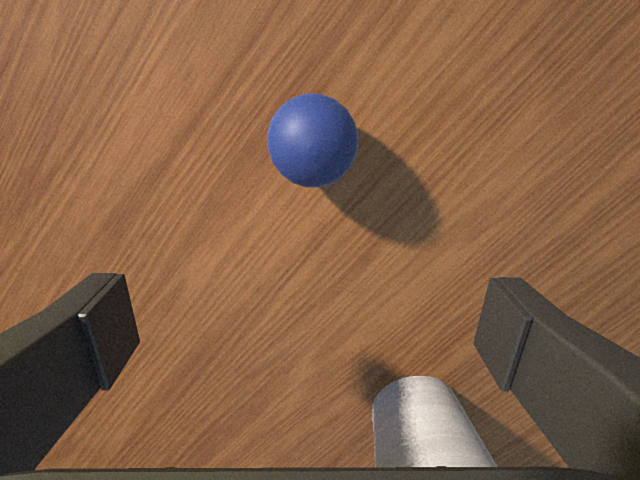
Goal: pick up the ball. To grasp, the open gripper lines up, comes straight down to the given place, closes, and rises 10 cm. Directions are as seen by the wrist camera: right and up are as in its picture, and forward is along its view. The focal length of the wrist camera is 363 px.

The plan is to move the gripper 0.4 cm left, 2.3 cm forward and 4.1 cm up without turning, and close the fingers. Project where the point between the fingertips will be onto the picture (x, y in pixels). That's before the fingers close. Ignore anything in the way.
[301, 182]

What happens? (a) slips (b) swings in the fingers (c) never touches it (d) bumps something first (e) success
e
